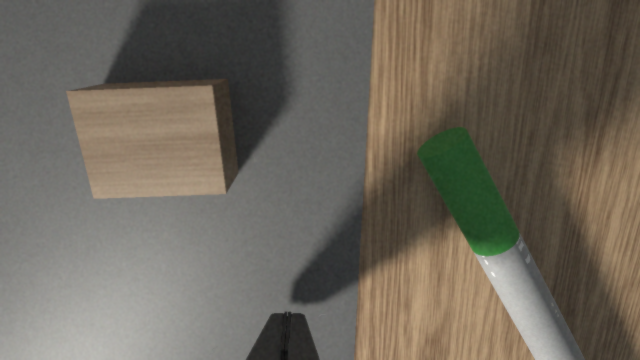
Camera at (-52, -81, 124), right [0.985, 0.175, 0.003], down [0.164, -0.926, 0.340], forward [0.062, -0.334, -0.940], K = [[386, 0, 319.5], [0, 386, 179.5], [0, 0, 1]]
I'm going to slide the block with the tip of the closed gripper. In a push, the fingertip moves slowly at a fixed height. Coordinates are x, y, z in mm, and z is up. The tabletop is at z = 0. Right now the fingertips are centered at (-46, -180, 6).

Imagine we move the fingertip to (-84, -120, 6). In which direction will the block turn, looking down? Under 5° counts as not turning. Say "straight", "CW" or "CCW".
CCW
